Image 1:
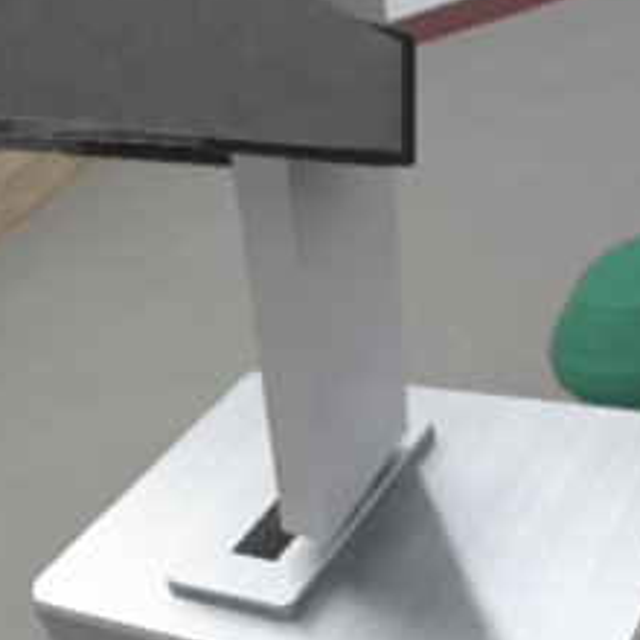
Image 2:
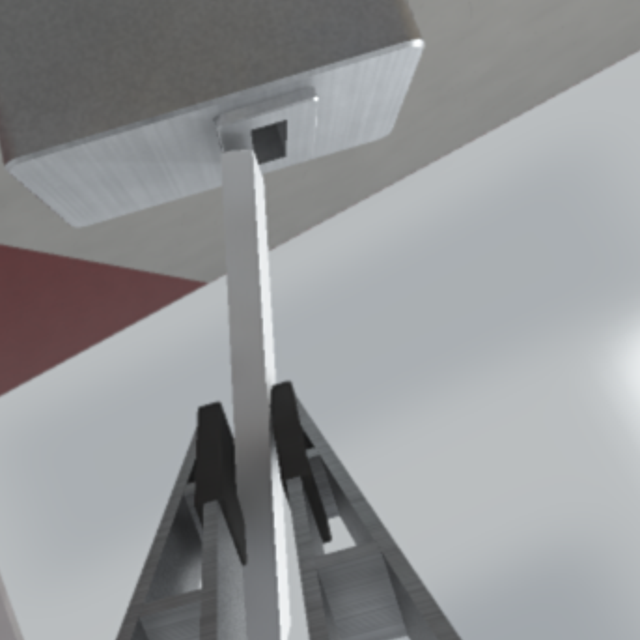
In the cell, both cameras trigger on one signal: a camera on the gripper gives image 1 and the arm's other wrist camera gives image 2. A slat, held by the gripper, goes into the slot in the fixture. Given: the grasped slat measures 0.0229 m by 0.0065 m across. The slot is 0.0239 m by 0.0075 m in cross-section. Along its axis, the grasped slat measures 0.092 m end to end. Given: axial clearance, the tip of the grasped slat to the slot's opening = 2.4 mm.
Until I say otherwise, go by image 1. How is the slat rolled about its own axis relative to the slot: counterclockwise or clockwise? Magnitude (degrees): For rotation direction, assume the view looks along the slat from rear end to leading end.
4 degrees counterclockwise
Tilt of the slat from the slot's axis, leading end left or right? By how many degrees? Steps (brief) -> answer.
Leading end at (348, 478)
30 mm back along its center line: (331, 290)
If it were straight, that would be at (281, 282)
The difference has a component of 43.5 px right
At about 8.53 px/mm, that's 43.5 / 8.53 = 5.1 mm
Its rear end leans asin(5.1 / 30) = 10° that way, so its leading end points left
=> 10 degrees left
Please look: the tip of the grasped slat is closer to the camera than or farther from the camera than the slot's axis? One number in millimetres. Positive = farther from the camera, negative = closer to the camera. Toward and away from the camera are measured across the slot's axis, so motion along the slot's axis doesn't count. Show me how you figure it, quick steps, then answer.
Image 1: leading end at (348, 478), slot at (305, 495)
Image 2: leading end at (243, 166), slot at (269, 144)
Let g be the gap along the axis, d the offset away from image 1's camera, and s the offset to the right in image 1
s ≈ 6.1 mm
In image 1 it looks -0.1 mm out along the axis: 0.82 g + 0.58 d - 0.01 s = -0.1
In image 2 it looks -6.8 mm across the axis (right is positive): 0.65 d - 0.76 s = -6.8
Solving: g = 2.3 mm, d = -3.3 mm
=> -3.3
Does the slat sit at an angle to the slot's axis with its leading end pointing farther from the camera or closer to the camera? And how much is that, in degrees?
9 degrees farther
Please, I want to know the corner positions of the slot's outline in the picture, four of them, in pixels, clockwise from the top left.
(330, 436), (374, 442), (275, 562), (229, 552)
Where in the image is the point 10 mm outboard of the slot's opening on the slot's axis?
(283, 435)
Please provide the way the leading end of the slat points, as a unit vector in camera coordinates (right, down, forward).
[0.00, 0.84, 0.54]
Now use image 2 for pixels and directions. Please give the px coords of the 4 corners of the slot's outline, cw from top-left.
(250, 130), (287, 119), (286, 156), (254, 166)
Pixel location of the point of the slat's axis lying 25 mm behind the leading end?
(249, 282)
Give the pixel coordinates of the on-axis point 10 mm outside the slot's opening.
(283, 187)
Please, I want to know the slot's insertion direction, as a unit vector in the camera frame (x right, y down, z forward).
[-0.27, -0.92, 0.27]
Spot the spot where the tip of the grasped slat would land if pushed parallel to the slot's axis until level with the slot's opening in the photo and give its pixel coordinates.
(240, 156)
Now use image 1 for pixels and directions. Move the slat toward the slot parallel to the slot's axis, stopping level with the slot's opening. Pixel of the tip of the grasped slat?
(353, 492)
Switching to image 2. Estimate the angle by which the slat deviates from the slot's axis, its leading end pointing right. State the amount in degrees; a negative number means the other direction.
13
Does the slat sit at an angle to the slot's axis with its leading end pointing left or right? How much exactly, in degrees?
13 degrees right
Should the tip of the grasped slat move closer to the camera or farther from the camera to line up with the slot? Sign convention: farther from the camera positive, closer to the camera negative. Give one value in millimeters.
-1.5
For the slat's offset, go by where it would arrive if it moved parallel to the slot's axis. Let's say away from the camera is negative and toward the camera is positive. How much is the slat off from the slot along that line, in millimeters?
-1.5 mm
